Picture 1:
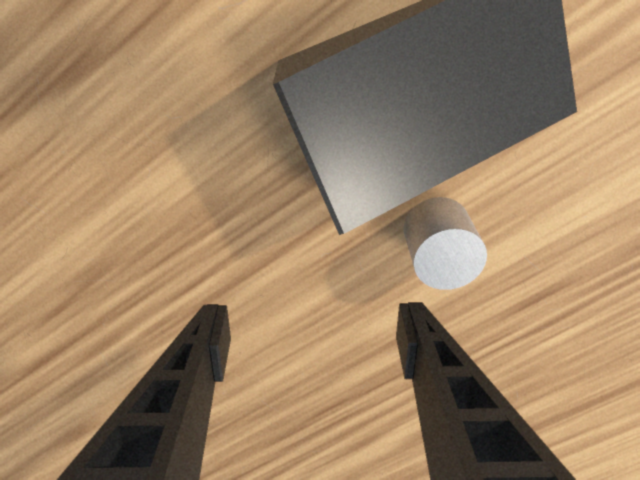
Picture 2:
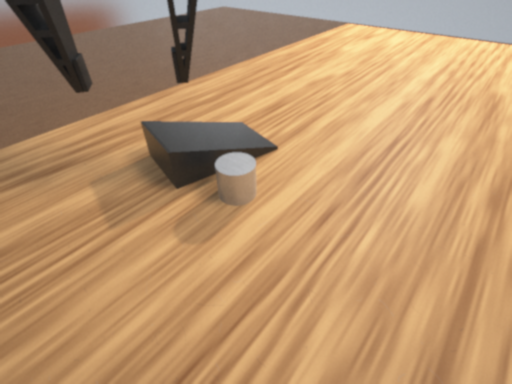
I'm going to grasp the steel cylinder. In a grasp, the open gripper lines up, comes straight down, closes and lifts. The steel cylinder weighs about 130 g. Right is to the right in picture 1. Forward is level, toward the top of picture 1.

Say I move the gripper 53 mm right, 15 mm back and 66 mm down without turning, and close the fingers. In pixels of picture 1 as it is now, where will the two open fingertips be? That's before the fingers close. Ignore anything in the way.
[386, 242] and [502, 241]

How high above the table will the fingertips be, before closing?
14 mm

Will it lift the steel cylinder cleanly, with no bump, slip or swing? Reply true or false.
true
